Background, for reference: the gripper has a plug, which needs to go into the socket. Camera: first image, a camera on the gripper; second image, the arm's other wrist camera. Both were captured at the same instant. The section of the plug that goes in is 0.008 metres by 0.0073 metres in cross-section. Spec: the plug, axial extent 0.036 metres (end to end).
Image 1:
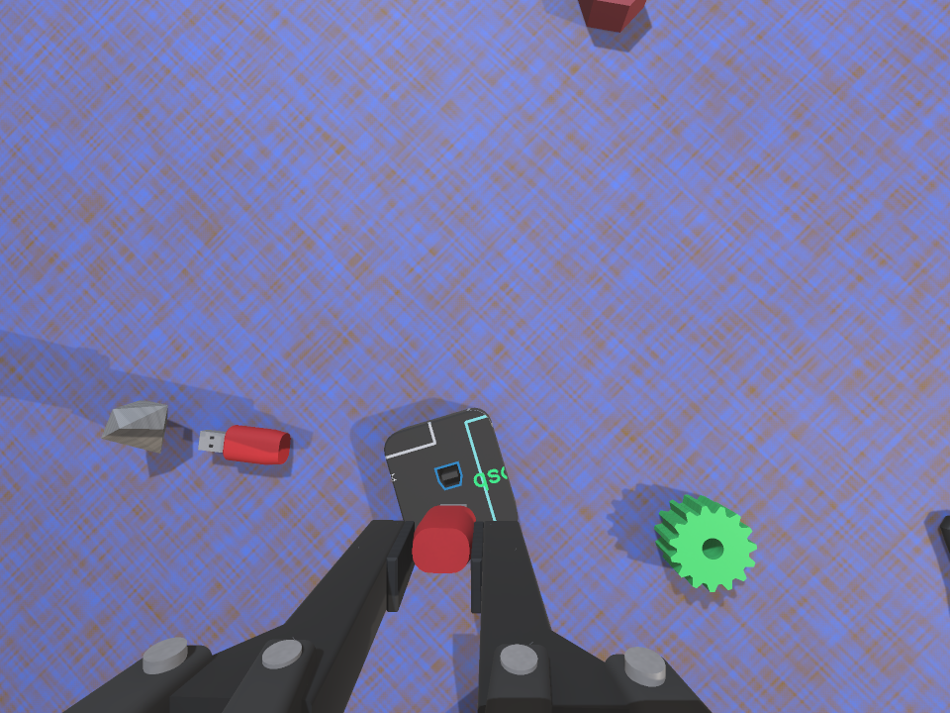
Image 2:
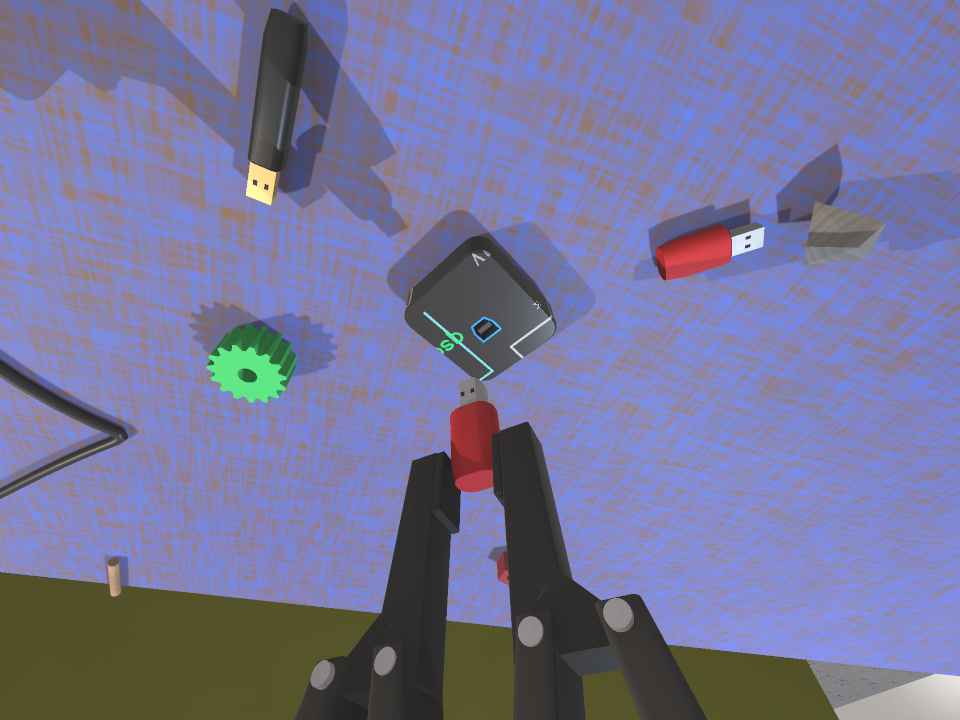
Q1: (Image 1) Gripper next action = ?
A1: Tilt the plug's tail end 6 degrees toward the bottom of the picture, pivoting on its tip. Roll it 16 degrees counterclockwise, as seen from its tail end. Shift the plug 5.1 mm left and 3.6 mm toward the top of the picture. Then guide it straight in.
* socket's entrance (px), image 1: (449, 476)
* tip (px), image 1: (453, 516)
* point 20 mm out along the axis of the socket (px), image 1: (443, 490)
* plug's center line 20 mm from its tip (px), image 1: (447, 532)
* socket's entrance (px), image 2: (485, 328)
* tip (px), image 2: (471, 385)
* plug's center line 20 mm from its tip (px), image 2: (475, 434)
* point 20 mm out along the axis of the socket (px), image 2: (487, 359)
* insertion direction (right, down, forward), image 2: [-0.03, -0.62, 0.79]
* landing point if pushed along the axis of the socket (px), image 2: (469, 327)
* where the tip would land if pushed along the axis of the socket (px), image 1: (462, 485)
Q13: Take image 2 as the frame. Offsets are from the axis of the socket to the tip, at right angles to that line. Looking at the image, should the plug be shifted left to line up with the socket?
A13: No
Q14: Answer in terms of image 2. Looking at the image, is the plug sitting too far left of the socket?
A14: Yes
